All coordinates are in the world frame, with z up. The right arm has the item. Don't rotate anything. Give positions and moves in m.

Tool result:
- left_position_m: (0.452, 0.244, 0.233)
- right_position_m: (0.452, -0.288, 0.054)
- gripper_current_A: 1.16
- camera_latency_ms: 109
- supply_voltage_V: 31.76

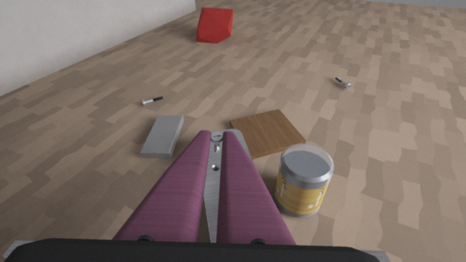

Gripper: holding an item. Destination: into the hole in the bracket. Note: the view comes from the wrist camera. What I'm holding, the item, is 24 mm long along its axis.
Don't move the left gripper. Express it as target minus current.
(0.000, 0.000, 0.000)

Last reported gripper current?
1.16 A
